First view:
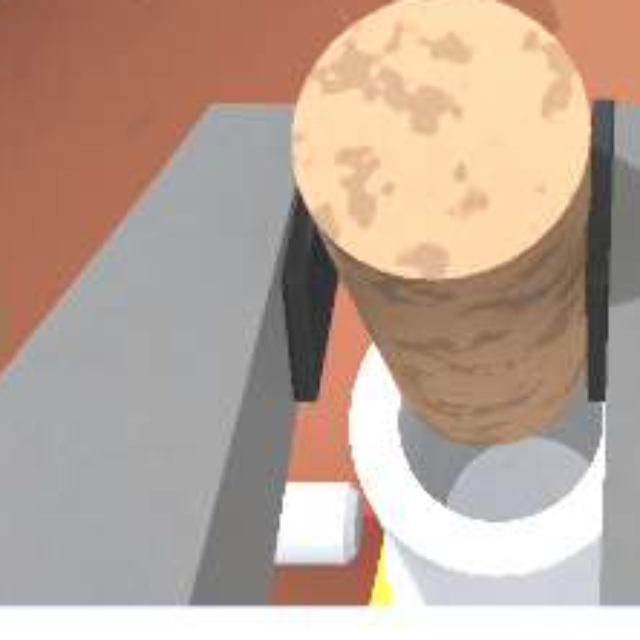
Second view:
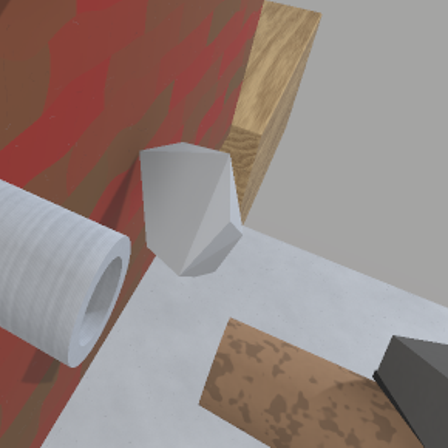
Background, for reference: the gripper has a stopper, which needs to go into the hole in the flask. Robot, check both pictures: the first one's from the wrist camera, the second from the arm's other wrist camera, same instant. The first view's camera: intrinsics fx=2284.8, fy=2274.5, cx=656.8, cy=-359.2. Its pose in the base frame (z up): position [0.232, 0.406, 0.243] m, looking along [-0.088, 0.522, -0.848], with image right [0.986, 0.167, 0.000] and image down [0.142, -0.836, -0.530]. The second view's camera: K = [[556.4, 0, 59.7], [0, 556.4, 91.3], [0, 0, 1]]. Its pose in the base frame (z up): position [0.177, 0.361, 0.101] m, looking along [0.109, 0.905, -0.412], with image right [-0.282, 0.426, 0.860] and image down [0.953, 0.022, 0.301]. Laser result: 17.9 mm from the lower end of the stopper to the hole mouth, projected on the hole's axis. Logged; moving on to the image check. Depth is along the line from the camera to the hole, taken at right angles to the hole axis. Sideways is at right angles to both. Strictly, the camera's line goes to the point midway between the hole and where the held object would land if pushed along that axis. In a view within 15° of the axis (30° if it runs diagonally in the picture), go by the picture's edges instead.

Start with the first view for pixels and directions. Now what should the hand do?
It's lined up and straight, so push it straight in.
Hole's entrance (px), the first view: (501, 414)
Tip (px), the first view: (489, 343)
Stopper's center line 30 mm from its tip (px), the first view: (454, 188)
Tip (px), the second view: (214, 360)
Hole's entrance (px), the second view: (101, 300)
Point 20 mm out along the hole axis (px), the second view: (229, 366)
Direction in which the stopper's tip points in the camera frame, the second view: [-0.86, -0.30, 0.41]
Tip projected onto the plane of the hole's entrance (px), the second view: (101, 301)
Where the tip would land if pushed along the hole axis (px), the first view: (505, 413)
